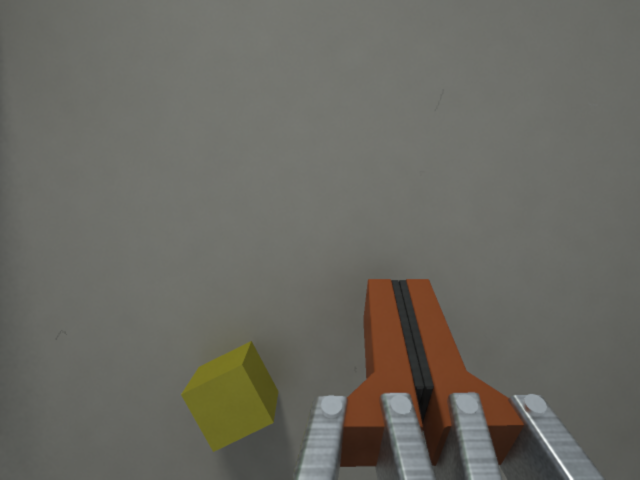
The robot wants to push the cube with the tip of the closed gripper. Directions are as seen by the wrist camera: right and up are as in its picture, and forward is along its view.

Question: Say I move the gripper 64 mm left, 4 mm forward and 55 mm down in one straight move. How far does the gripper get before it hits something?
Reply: About 36 mm
